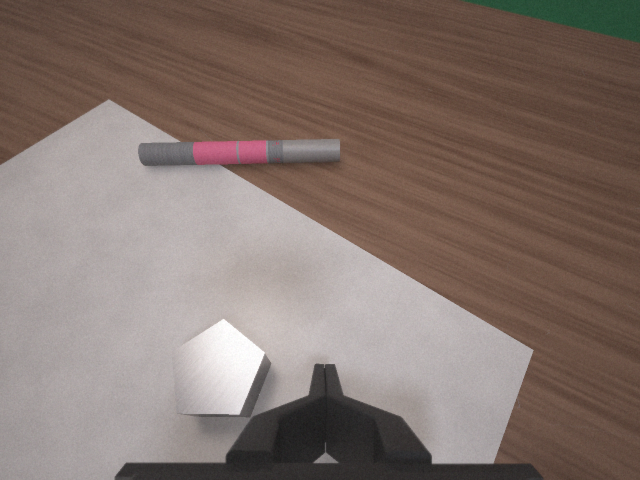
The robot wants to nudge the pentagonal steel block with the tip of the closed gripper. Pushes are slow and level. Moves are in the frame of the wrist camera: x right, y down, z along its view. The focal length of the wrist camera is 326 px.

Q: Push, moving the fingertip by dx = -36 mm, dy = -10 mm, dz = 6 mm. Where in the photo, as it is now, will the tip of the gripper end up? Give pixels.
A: (250, 362)

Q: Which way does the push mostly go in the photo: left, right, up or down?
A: left

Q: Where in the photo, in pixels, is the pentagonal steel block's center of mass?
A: (222, 372)

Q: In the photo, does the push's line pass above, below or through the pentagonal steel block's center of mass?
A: Above it

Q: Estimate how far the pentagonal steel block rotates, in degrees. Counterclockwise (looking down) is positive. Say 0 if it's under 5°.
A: 13
